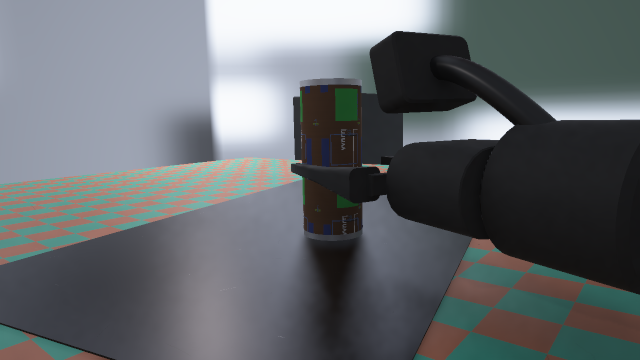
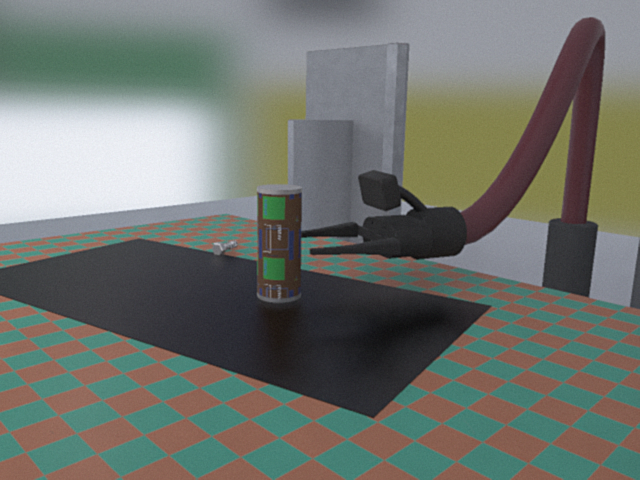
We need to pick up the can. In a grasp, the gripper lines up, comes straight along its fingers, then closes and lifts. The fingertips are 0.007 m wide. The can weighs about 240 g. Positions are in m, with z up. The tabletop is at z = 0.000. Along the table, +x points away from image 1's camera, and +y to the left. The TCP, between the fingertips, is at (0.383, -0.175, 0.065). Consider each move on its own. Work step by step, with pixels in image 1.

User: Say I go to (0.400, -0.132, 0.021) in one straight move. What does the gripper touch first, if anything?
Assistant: Path of the gripper's tip: (342, 163) to (293, 211)
Height above the table: 0.065 m to 0.021 m
After 0.028 m, a finger hits the can at (359, 177).
Answer: The can

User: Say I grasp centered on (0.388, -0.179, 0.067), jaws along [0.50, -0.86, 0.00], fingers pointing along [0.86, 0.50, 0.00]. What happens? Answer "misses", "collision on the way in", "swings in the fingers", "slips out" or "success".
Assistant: Open fingertips: (303, 163) and (384, 157)
Their height above the table: 0.067 m
Way in: clear.
The fingers overlap it by 0.008 m from their tips.
They meet a corner or a slope.
That's too steep for friction to hold.
Answer: slips out

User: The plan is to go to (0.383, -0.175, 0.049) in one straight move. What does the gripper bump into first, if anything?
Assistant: Path of the gripper's tip: (342, 163) to (342, 182)
Height above the table: 0.065 m to 0.049 m
Nothing is in the way.
Answer: Nothing
